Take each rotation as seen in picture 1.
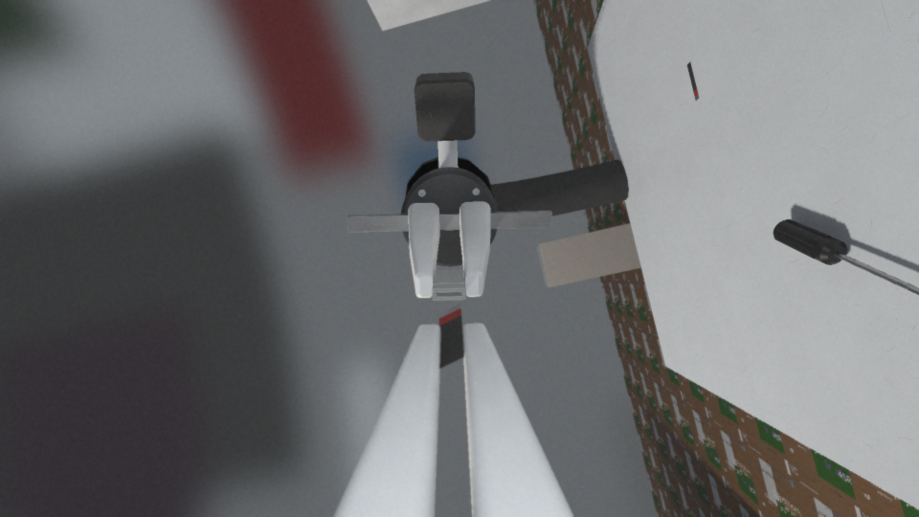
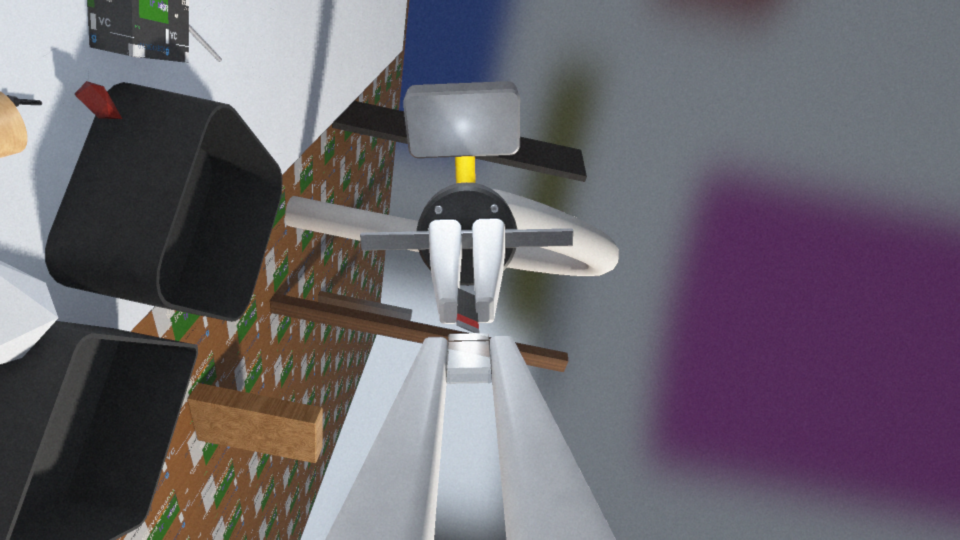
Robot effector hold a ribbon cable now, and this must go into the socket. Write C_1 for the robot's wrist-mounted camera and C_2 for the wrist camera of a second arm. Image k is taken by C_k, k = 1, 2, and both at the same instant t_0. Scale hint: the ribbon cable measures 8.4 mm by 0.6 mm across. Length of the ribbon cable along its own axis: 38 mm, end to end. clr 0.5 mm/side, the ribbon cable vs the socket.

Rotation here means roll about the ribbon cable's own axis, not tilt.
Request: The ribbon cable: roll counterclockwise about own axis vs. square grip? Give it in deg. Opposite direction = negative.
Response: 26

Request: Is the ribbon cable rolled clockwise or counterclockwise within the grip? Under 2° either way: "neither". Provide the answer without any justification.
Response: Counterclockwise
